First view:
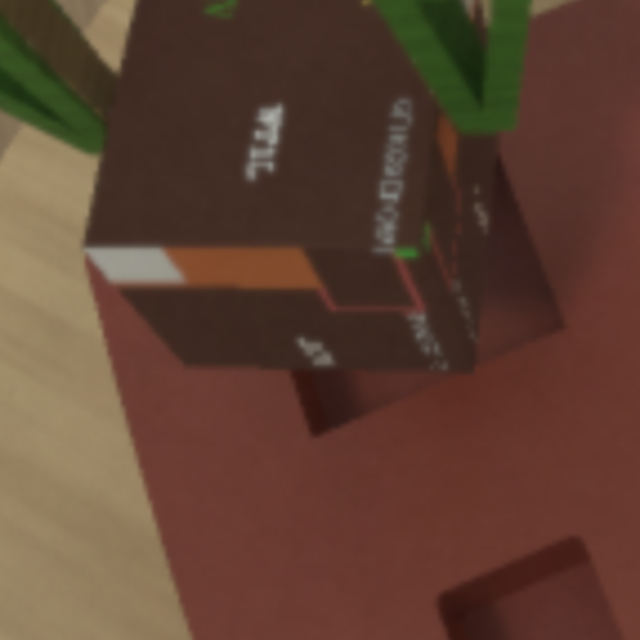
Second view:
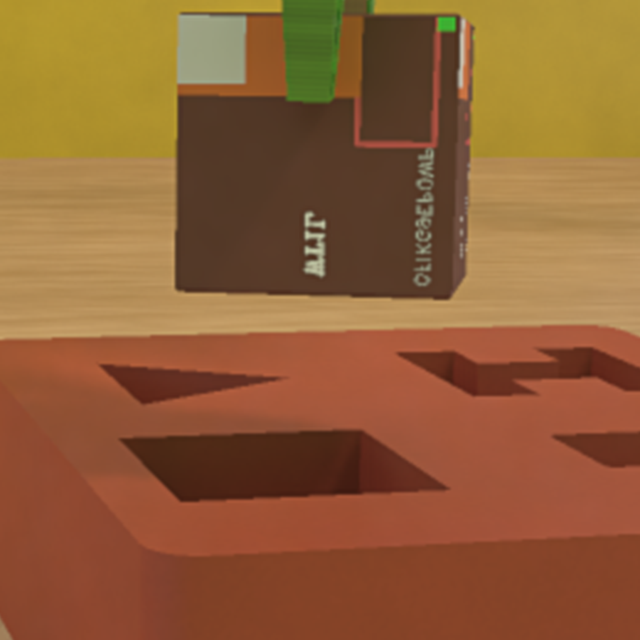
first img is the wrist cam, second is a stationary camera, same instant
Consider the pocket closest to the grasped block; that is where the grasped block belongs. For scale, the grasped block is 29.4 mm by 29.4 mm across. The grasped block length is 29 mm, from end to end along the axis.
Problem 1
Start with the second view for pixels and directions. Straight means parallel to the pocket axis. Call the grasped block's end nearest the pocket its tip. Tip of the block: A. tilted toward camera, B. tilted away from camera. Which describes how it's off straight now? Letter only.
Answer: A
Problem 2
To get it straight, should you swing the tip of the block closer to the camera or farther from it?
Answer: farther
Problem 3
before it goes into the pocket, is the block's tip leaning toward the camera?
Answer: yes
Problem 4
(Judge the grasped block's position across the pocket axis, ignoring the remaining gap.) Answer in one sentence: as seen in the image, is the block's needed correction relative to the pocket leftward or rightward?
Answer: Its needed correction is leftward.
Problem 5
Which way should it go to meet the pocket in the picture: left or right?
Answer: Left
